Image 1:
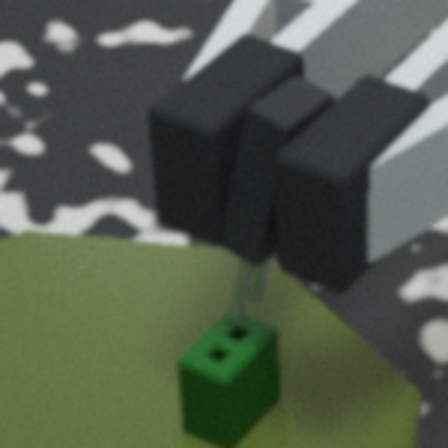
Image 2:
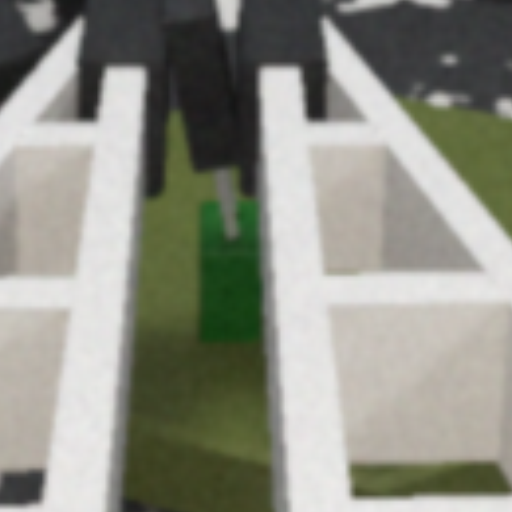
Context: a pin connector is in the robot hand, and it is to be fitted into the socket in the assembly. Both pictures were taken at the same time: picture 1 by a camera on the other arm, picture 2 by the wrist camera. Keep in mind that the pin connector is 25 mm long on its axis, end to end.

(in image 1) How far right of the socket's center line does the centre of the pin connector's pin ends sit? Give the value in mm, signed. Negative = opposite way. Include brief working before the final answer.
Tip at [245, 307], socket at [228, 343]
Gap along the axis ≈ 2.2 mm
Pushed straight in, it lands at [246, 324]
Its miss has a component of 19.3 px right
Scale that way ≈ 10.1 px/mm
Offset = 19.3 / 10.1 = 1.9 mm
Final answer: 1.9
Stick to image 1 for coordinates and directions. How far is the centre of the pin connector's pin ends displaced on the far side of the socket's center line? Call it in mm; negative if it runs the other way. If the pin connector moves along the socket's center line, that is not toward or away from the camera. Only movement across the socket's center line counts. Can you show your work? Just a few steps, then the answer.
Image 1: tip at [245, 307], socket at [228, 343]
Image 2: tip at [232, 222], socket at [231, 224]
Let g be the gap along the axis, d the offset away from image 1's camera, and s the offset to the right in image 1
s ≈ 1.9 mm
In image 1 it looks 3.4 mm out along the axis: 0.75 g + 0.66 d = 3.4
In image 2 it looks 0.2 mm out along the axis: 0.85 g - 0.41 d - 0.32 s = 0.2
Solving: g = 2.2 mm, d = 2.6 mm
Final answer: 2.6
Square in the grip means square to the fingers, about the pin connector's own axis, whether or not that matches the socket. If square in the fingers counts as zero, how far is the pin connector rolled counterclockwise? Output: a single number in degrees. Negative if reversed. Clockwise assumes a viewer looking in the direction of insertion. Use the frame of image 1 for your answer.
1
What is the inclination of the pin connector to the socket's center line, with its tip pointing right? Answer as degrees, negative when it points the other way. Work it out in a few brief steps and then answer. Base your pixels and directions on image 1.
Tip at [245, 307]
20 mm back along its center line: [282, 145]
If it were straight, that would be at [236, 141]
The difference has a component of 45.5 px right
At about 10.89 px/mm, that's 45.5 / 10.89 = 4.2 mm
Its upper end leans asin(4.2 / 20) = 12° that way, so its tip points left
Final answer: -12
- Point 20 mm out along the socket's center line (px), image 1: [217, 179]
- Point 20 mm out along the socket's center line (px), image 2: [234, 33]
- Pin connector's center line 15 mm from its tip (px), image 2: [205, 88]
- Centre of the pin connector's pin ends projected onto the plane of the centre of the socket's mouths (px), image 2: [232, 242]
